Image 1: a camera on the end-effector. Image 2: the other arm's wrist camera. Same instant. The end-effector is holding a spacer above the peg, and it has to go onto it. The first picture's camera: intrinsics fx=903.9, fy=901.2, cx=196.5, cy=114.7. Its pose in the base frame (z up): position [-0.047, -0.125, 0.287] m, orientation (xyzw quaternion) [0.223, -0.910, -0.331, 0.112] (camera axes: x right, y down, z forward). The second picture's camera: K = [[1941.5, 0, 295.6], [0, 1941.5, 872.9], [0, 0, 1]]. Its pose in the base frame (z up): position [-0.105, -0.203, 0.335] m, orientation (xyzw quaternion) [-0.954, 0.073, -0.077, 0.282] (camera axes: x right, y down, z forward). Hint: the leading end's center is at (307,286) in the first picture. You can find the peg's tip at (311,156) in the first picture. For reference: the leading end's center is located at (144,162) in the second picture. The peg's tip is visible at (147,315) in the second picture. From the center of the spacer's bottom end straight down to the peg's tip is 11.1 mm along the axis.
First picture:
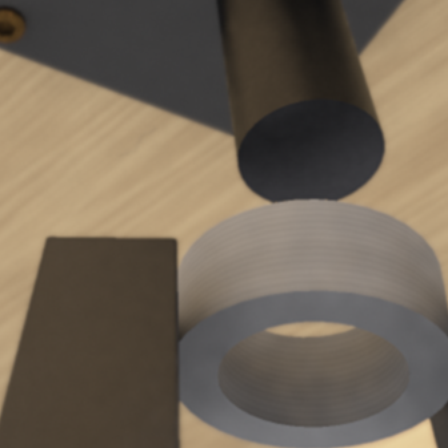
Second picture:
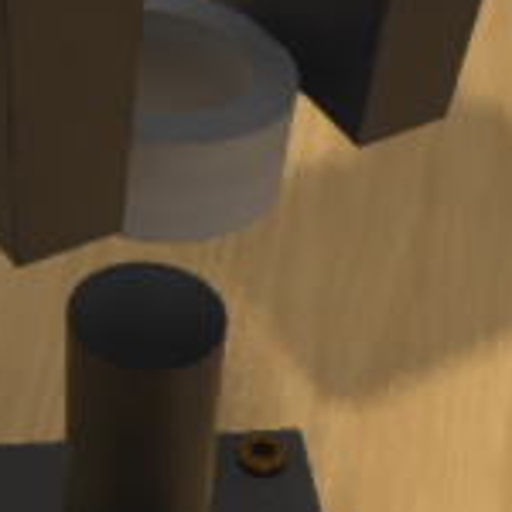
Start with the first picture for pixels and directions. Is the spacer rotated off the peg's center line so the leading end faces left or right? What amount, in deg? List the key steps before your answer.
Leading end at (307,286)
10 mm back along its center line: (314,401)
If it were straight, that would be at (328,399)
The difference has a component of 14.8 px left
At about 14.36 px/mm, that's 14.8 / 14.36 = 1.0 mm
Its tail end leans asin(1.0 / 10) = 6° that way, so its leading end points right
Answer: Right, 6°
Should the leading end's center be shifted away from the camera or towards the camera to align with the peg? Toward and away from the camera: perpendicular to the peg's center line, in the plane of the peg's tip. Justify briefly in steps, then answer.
The first picture: leading end at (307,286), peg at (311,156)
The second picture: leading end at (144,162), peg at (147,315)
Let g be the gap along the axis, d the offset away from the first picture's camera, and s the offset to the right in the first picture
s ≈ -2.4 mm
In the first picture it looks 9.9 mm out along the axis: 0.7 g + 0.71 d + 0.02 s = 9.9
In the second picture it looks -0.8 mm across the axis (right is positive): -0.78 d - 0.62 s = -0.8
Solving: g = 11.2 mm, d = 2.9 mm
Answer: Towards
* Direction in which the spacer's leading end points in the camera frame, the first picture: [0.04, -0.67, 0.74]
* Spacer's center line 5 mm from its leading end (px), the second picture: (152,101)
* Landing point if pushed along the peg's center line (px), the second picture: (138,282)
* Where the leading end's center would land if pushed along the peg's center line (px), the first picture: (288,185)
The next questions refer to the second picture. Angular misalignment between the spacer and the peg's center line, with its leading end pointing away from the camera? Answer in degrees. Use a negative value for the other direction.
-5
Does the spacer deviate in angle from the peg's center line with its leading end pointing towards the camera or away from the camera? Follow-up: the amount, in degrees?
Towards, 5°
